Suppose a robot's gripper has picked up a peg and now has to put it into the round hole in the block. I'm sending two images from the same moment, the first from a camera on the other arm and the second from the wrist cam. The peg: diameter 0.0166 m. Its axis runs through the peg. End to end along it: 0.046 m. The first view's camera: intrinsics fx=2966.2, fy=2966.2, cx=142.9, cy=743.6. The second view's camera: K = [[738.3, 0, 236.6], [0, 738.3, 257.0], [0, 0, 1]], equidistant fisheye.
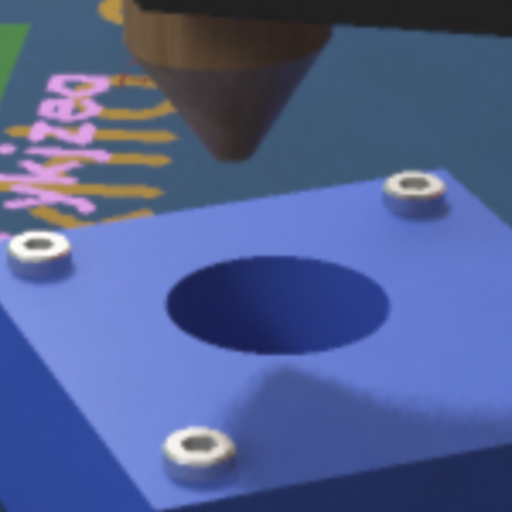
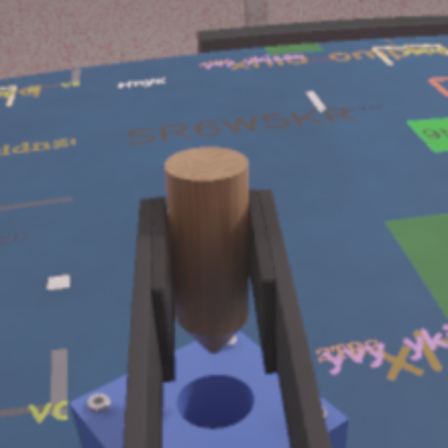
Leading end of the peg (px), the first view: [232, 154]
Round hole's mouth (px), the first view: [277, 304]
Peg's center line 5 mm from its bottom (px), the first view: [230, 95]
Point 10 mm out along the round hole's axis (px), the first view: [280, 191]
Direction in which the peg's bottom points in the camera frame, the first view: [0.05, 0.85, 0.53]
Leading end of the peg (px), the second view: [214, 349]
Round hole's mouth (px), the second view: [215, 400]
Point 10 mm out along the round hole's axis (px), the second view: [212, 369]
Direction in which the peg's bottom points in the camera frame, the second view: [0.02, 0.86, 0.51]
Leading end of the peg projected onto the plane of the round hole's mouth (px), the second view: [217, 388]
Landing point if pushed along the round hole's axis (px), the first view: [231, 296]
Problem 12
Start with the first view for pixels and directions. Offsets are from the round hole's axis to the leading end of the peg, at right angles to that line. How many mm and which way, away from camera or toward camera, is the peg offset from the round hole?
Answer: 1 mm away from the camera.
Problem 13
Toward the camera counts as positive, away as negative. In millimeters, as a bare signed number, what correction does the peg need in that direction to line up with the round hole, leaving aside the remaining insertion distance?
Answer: 1
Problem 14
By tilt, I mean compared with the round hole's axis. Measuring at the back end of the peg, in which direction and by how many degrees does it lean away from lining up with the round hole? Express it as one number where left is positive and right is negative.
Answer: +2.7°
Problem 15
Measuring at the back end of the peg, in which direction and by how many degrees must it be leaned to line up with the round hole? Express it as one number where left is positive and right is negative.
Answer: -2.7°
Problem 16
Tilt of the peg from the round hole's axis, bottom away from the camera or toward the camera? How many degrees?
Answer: Toward, 2.3°
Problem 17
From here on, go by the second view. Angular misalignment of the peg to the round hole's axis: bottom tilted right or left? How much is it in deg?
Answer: Left, 1.8°
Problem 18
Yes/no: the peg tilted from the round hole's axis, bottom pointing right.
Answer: No
